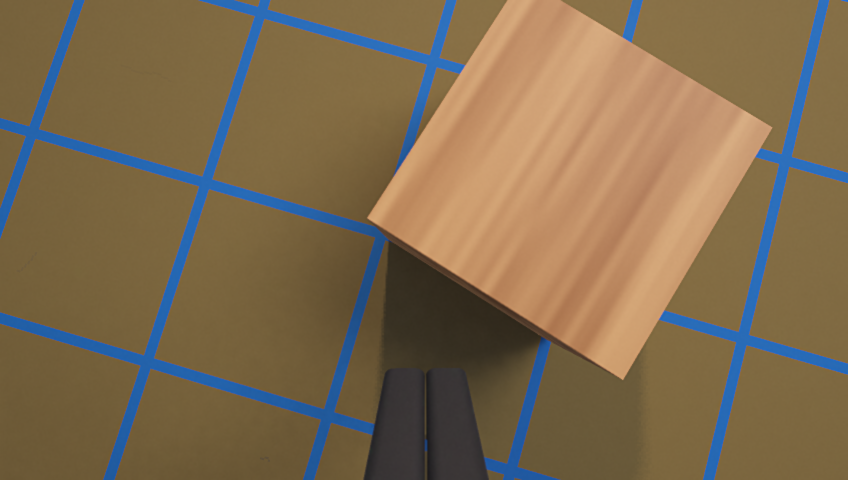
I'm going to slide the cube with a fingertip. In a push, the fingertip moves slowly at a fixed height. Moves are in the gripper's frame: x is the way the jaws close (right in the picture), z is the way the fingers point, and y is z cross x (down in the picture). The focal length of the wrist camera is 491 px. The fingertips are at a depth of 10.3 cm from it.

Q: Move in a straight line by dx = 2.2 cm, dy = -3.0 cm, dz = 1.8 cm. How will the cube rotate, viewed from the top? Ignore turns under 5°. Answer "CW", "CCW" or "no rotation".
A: no rotation

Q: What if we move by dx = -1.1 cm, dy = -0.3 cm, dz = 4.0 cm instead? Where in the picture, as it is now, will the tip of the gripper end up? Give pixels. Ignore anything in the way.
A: [383, 286]

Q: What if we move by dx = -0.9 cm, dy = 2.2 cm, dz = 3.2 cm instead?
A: [393, 374]

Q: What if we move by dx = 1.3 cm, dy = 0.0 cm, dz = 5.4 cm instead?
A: [467, 267]

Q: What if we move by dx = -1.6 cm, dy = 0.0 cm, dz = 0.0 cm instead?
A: [350, 400]

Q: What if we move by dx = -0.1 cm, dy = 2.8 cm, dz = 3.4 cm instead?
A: [423, 383]
